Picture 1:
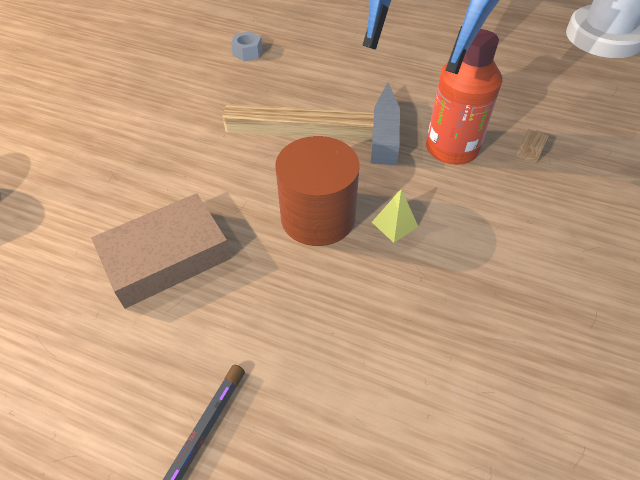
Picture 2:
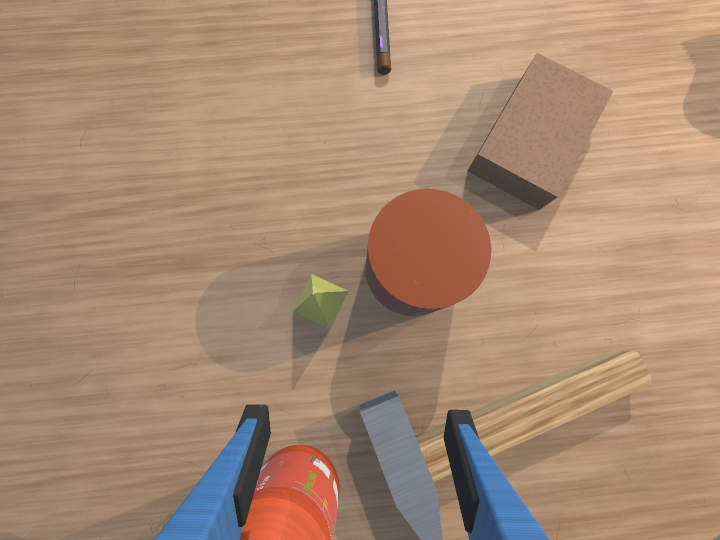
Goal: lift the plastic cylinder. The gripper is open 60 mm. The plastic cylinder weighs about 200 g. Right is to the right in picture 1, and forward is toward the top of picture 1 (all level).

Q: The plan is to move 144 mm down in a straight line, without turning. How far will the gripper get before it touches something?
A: About 53 mm
